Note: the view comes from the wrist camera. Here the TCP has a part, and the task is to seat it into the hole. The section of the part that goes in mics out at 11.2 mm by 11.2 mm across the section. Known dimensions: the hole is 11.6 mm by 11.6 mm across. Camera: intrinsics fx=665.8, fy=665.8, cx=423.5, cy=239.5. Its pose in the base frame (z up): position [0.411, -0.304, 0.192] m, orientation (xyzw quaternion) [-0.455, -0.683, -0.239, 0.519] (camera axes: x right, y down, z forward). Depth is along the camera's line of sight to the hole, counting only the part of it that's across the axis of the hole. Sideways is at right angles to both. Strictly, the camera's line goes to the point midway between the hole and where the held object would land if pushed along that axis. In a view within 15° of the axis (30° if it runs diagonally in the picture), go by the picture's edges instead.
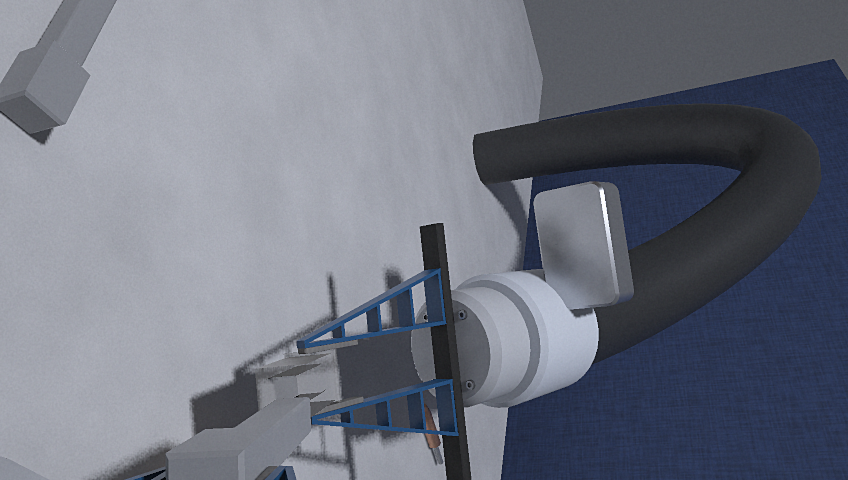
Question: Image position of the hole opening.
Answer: (282, 393)
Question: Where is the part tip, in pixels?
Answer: (293, 415)
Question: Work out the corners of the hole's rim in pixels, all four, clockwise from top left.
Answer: (265, 378), (296, 375), (299, 408), (268, 410)
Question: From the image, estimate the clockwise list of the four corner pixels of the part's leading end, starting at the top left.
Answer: (274, 398), (310, 396), (311, 432), (275, 434)
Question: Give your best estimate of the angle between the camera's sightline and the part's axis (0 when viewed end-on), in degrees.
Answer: 16 degrees
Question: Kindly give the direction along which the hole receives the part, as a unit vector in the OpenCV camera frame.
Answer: [0.13, 0.06, 0.99]
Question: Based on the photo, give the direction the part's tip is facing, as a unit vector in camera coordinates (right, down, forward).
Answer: [0.02, 0.07, 1.00]
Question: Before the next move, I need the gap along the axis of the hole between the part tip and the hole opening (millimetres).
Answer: 29 mm
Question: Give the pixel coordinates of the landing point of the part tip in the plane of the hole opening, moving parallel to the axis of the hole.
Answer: (318, 399)
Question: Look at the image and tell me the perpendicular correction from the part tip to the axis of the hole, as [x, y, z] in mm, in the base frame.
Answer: [-1.8, -4.4, -12.7]
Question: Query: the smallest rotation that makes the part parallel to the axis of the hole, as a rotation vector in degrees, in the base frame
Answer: [5, 3, 0]
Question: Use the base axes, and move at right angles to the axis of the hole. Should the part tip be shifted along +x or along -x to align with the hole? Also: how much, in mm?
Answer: -x, 2 mm
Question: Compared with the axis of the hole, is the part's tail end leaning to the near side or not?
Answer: Yes
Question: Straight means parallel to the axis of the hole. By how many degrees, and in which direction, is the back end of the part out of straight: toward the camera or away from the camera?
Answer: 6°, toward the camera
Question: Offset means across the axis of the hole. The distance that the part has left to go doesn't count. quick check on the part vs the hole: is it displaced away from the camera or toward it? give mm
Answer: toward the camera, 11 mm
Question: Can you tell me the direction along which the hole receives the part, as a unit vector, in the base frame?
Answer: [-0.44, 0.86, -0.24]
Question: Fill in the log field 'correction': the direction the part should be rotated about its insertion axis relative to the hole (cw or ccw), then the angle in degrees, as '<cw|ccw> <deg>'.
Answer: ccw 3
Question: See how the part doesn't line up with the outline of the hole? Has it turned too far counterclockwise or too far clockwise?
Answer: clockwise
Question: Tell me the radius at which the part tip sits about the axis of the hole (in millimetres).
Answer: 14 mm
